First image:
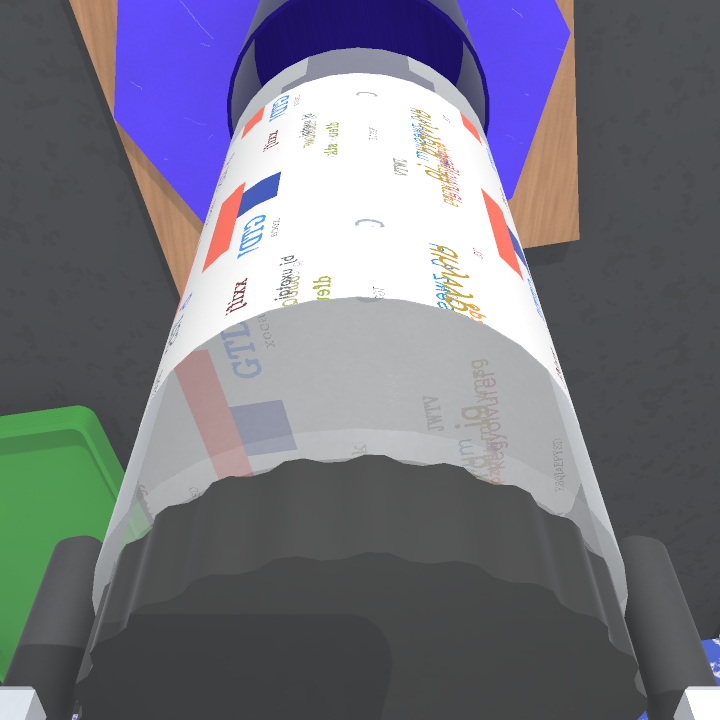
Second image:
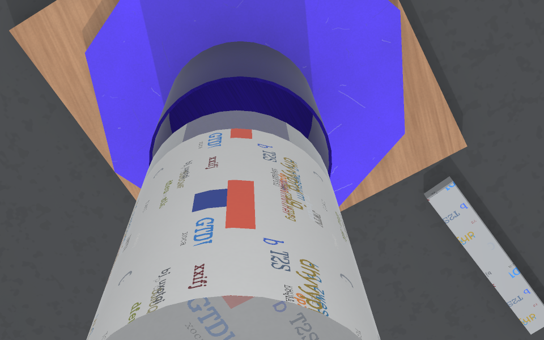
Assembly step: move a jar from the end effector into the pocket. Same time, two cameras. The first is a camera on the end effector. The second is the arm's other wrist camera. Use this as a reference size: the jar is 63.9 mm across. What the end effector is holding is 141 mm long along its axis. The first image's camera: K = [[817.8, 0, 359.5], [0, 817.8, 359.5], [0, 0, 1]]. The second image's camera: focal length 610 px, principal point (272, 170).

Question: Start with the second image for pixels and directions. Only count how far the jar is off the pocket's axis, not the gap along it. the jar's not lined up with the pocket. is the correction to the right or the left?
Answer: to the right
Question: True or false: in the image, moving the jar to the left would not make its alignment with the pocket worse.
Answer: False
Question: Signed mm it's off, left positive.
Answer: 1 mm
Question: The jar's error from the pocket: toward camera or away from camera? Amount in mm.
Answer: Toward camera, 2 mm.
